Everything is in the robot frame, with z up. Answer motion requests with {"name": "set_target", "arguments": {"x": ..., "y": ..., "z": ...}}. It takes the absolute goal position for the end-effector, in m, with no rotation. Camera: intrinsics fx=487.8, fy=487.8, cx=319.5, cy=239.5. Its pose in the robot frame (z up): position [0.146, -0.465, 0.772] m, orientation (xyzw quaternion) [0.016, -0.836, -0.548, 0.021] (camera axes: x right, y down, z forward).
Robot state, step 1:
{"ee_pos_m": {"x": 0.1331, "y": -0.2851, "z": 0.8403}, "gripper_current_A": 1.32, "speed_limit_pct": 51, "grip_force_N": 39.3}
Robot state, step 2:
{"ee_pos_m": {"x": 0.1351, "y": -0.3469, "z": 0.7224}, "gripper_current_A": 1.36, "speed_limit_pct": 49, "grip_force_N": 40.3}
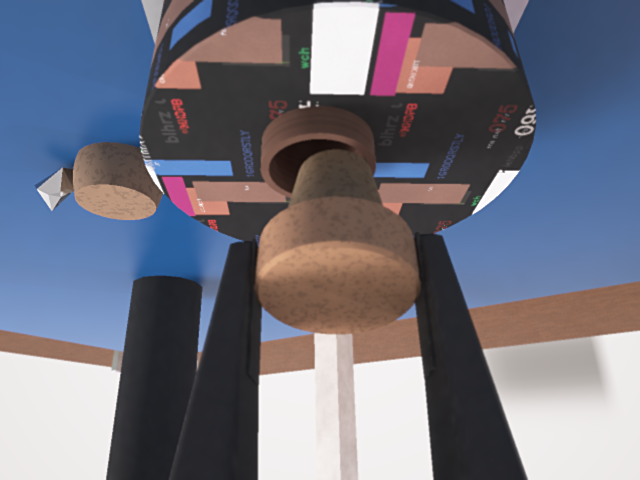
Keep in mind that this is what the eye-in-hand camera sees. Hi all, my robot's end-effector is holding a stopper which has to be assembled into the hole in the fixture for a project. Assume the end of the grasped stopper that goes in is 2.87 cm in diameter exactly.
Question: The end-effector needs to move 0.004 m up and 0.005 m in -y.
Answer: {"name": "set_target", "arguments": {"x": 0.1351, "y": -0.3519, "z": 0.7264}}

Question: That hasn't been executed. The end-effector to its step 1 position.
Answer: {"name": "set_target", "arguments": {"x": 0.1331, "y": -0.2851, "z": 0.8403}}

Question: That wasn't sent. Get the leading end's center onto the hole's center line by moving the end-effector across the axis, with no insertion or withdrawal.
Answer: {"name": "set_target", "arguments": {"x": 0.1400, "y": -0.3471, "z": 0.7224}}
